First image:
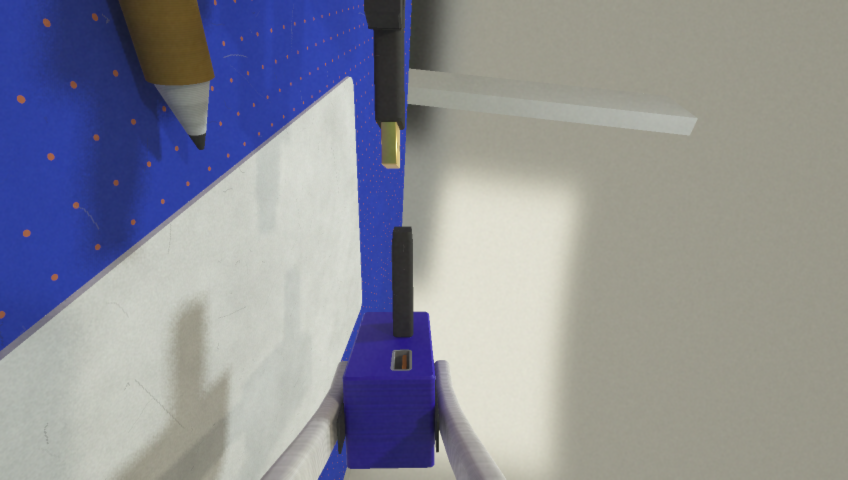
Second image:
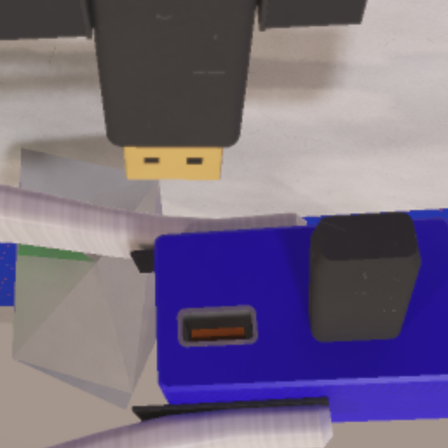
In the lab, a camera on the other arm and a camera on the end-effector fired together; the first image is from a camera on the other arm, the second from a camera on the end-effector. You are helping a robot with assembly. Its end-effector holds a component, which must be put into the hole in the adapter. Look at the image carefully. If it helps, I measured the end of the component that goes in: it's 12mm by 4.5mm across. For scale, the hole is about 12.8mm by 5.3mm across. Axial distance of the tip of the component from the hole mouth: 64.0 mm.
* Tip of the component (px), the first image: (391, 166)
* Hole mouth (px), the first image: (401, 359)
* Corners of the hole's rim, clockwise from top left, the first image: (394, 351), (409, 350), (409, 369), (392, 369)
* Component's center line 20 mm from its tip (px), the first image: (390, 97)
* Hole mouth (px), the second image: (217, 326)
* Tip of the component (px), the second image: (173, 164)
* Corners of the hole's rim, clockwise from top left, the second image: (181, 313), (251, 309), (253, 339), (182, 342)
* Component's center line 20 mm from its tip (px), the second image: (172, 85)
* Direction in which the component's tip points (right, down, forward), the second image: [0.05, 0.56, 0.83]
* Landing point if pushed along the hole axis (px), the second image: (211, 313)
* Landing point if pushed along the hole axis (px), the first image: (394, 361)

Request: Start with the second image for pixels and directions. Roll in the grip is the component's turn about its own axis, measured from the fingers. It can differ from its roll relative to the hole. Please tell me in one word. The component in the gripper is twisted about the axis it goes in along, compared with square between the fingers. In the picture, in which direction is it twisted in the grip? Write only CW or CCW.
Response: CW

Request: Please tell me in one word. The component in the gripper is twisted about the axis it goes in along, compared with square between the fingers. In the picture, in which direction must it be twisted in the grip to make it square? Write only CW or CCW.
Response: CCW

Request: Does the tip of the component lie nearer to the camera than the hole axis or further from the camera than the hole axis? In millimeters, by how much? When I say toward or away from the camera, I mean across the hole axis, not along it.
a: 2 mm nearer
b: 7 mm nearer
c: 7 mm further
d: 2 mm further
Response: d

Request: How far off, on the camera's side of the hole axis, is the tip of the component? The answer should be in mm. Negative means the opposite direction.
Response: -2

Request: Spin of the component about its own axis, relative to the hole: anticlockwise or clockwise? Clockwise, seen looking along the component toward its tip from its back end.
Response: Clockwise

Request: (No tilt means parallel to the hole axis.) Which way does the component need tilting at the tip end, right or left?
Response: Right

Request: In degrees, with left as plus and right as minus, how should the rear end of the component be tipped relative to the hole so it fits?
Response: +6°

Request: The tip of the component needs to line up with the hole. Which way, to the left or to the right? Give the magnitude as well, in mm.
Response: 0 mm

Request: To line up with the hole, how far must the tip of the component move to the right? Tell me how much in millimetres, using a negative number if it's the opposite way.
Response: 0
